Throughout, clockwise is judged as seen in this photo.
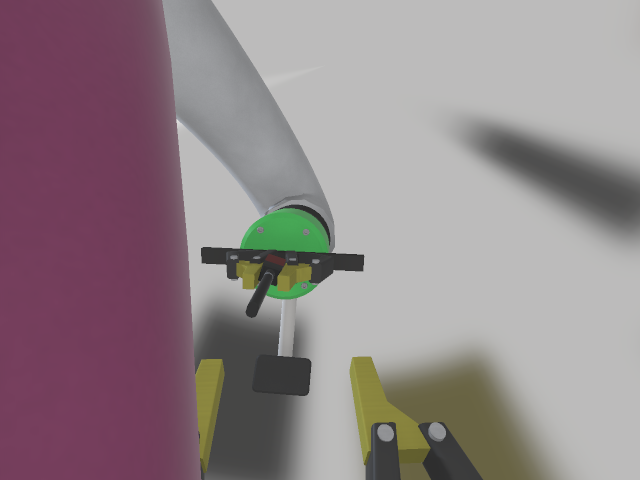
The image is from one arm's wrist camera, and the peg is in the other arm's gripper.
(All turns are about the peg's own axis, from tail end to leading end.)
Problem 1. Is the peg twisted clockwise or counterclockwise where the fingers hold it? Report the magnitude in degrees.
Clockwise, 16.9°
